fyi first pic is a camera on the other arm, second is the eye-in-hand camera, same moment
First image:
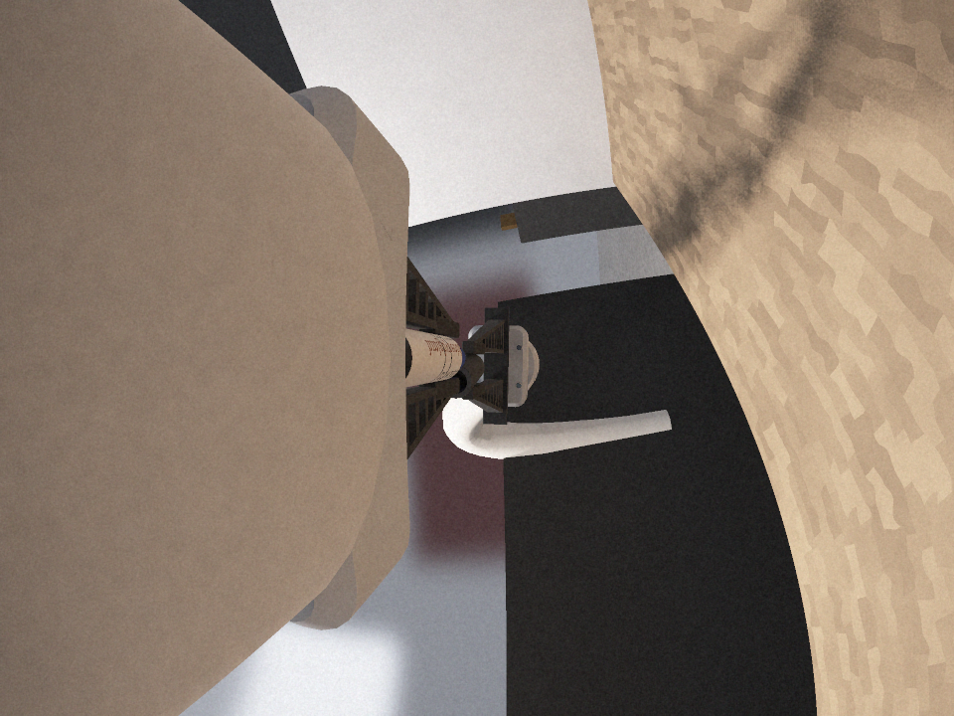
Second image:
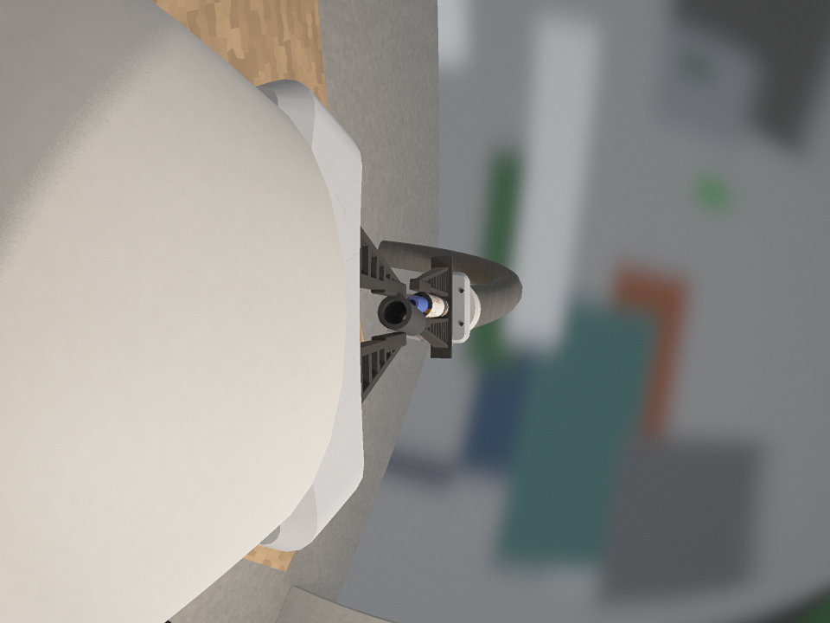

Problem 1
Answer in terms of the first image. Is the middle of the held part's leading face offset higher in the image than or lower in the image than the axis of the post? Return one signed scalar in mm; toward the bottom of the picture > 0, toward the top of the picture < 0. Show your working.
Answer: Leading end at (455, 381), post at (456, 357)
Gap along the axis ≈ 5.0 mm
Pushed straight on, it lands at (452, 382)
Its miss has a component of 24.4 px toward the bottom of the picture
Scale that way ≈ 2.0 px/mm
Offset = 24.4 / 2.0 = 12.2 mm
Final answer: +12.2
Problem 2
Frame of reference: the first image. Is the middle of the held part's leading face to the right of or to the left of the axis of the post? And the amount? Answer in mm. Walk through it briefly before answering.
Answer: Leading end at (455, 381), post at (456, 357)
Gap along the axis ≈ 5.0 mm
Pushed straight on, it lands at (452, 382)
Its miss has a component of 3.9 px to the left
Scale that way ≈ 1.94 px/mm
Offset = 3.9 / 1.94 = 2.0 mm
Final answer: 2.0 mm left
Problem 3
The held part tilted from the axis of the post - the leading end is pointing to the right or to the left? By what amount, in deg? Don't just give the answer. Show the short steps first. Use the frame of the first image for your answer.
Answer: Leading end at (455, 381)
50 mm back along its center line: (470, 367)
If it were straight, that would be at (474, 377)
The difference has a component of 4.0 px to the left
At about 1.54 px/mm, that's 4.0 / 1.54 = 2.6 mm
Its rear end leans asin(2.6 / 50) = 3° that way, so its leading end points to the right
Final answer: 3° right
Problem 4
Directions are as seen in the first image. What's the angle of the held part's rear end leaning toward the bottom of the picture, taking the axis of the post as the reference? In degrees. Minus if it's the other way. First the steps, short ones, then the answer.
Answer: Leading end at (455, 381)
50 mm back along its center line: (470, 367)
If it were straight, that would be at (474, 377)
The difference has a component of 9.7 px toward the top of the picture
At about 1.57 px/mm, that's 9.7 / 1.57 = 6.2 mm
Its rear end leans asin(6.2 / 50) = 7° that way, so its leading end points toward the bottom of the picture
Final answer: -7
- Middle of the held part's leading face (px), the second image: (412, 322)
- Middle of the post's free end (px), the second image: (411, 303)
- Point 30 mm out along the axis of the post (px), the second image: (399, 302)
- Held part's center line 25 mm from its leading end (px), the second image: (404, 317)
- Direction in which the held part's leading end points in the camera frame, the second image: [0.17, 0.13, 0.98]
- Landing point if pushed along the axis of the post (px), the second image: (414, 322)
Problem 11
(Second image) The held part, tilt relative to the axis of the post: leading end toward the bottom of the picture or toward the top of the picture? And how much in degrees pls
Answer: 7° down
